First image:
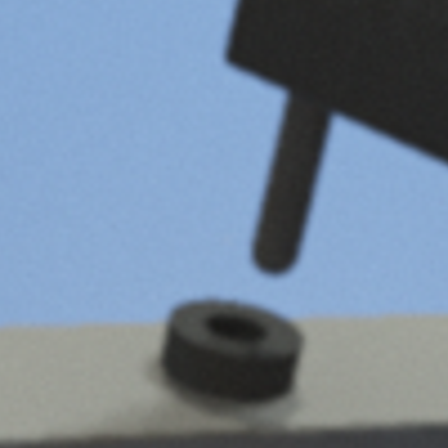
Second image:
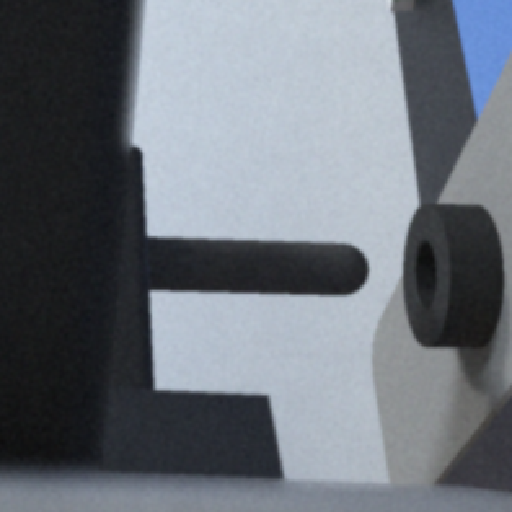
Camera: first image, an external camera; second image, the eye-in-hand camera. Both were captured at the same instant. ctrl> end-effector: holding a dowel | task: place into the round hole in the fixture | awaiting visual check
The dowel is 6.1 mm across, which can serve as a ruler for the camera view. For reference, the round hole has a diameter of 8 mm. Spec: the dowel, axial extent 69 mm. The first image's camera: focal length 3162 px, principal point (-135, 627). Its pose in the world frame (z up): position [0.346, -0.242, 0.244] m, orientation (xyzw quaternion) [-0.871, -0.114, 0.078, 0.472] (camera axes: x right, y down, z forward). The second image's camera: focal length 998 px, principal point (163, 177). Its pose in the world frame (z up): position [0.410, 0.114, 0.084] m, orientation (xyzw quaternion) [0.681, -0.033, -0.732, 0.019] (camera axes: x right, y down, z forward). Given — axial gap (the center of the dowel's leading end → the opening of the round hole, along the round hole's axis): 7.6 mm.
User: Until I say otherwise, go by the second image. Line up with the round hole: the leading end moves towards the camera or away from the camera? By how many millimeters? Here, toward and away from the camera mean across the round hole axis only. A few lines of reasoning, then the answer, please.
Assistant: The second image: leading end at (367, 270), round hole at (424, 275)
The first image: leading end at (269, 274), round hole at (236, 327)
Let g be the gap along the axis, d the offset away from the second image's camera, and s the offset downward in the second image
s ≈ -0.4 mm
In the second image it looks 6.4 mm out along the axis: 0.95 g + 0.32 d = 6.4
In the first image it looks 2.7 mm across the axis (right is positive): -1.0 d - 0.02 s = 2.7
Solving: g = 7.6 mm, d = -2.7 mm
Answer: 2.7 mm away

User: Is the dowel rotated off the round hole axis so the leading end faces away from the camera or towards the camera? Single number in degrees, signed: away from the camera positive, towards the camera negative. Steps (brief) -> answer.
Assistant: If it were straight, the dowel would be seen about 75° from end-on
It's seen about 73° from end-on
Its tail end leans 75 - 73 = 2° towards the camera, so its leading end points away from the camera
Answer: 2
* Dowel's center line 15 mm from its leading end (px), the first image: (297, 159)
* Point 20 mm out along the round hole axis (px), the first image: (268, 176)
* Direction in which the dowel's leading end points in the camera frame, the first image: [-0.16, 0.86, 0.48]
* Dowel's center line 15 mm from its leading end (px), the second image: (238, 266)
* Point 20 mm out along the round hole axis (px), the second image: (256, 271)
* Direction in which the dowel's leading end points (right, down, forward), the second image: [1.00, 0.04, 0.09]
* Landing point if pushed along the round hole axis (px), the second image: (432, 271)
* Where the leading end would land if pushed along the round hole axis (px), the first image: (257, 330)
